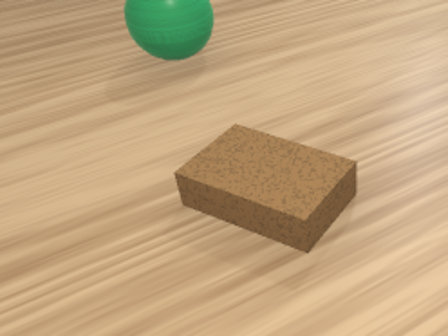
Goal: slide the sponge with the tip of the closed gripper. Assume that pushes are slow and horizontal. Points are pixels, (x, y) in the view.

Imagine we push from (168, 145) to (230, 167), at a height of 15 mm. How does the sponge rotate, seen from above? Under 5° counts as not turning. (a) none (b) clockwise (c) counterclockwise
a
